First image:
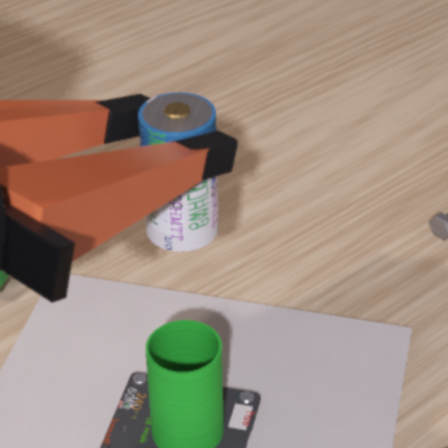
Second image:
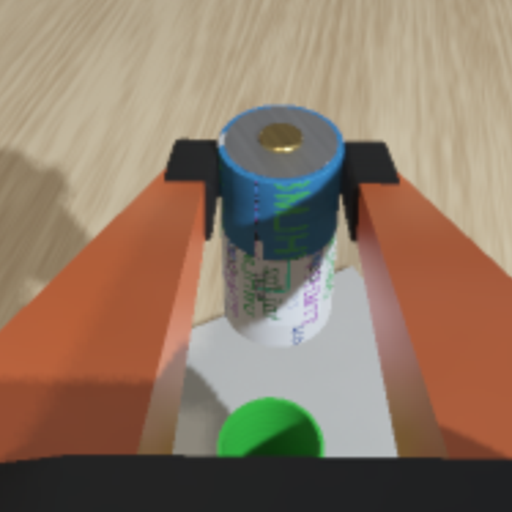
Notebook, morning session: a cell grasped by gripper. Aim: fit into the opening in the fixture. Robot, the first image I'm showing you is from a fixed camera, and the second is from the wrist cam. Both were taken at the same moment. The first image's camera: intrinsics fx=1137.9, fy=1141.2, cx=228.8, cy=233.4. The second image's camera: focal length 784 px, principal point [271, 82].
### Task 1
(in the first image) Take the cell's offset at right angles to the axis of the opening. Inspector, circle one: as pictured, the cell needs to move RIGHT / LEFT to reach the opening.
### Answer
Left
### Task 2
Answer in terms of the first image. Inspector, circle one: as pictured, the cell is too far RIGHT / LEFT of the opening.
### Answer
Right
